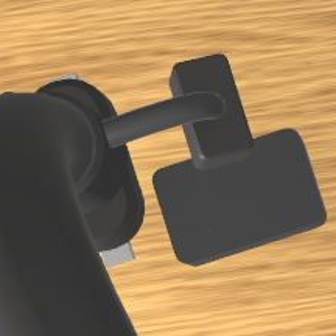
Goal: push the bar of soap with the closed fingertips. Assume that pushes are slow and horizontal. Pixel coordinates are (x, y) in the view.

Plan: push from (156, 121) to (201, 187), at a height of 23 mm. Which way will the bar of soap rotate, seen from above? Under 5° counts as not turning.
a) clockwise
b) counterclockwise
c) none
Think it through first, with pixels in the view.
In the view, it goes mostly down.
The center of mass is at (240, 198).
The push's line passes left of the center of mass.
Pushing down, left of the center of mass, turns it counterclockwise.
Answer: b
